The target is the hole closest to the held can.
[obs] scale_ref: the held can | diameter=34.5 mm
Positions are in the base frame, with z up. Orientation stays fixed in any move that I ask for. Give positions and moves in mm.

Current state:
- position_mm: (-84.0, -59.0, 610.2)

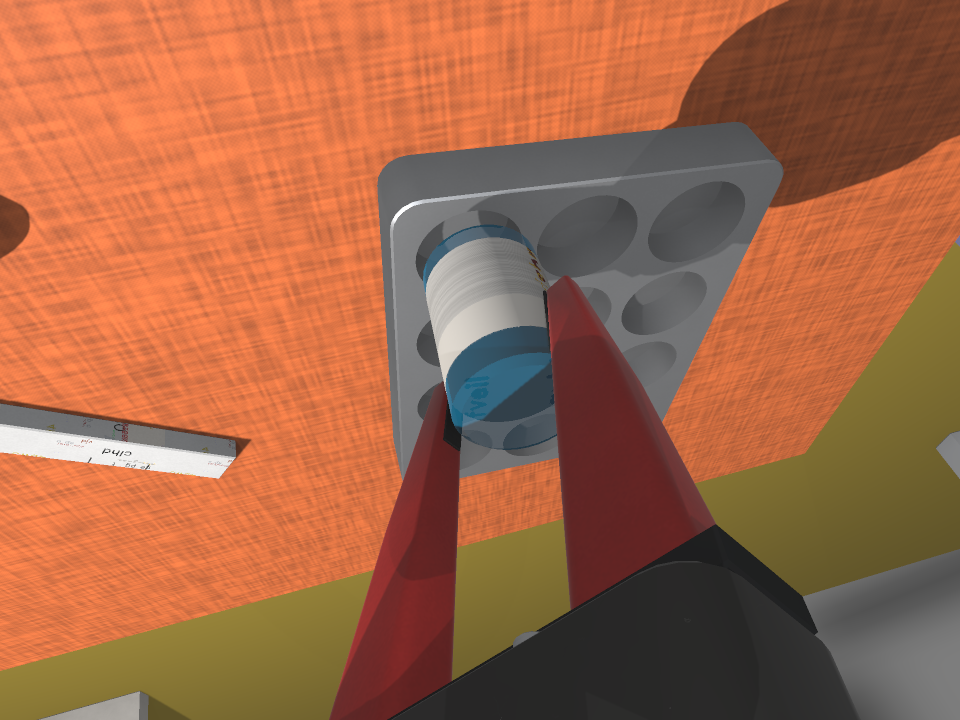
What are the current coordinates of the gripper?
(-84.0, -59.0, 610.2)
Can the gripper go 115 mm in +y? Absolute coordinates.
(-84.0, 56.0, 610.2)
